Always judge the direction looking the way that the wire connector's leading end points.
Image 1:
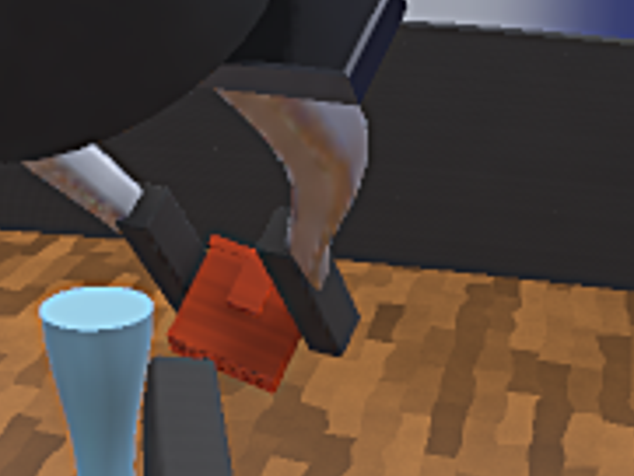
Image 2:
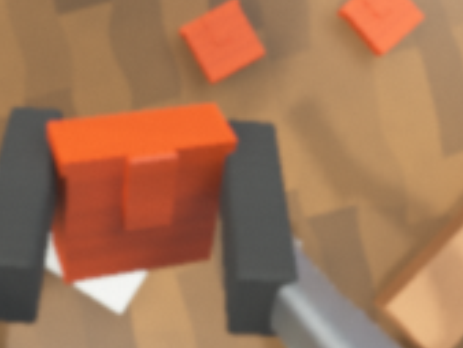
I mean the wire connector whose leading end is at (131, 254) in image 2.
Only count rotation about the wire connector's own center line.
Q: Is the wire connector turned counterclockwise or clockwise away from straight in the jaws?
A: Counterclockwise
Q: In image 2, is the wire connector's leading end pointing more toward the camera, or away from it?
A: Away
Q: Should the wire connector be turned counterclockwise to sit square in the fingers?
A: No
